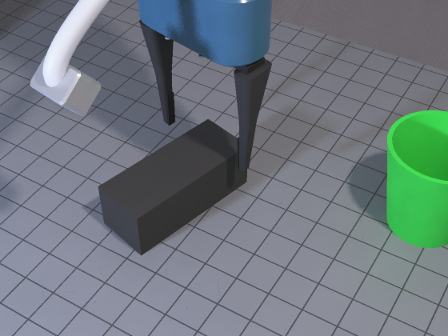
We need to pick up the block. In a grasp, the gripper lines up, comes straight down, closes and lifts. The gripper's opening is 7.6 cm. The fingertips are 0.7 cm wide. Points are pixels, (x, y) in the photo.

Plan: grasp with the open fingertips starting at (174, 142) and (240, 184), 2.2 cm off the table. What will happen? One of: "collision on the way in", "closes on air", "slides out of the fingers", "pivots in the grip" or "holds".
holds
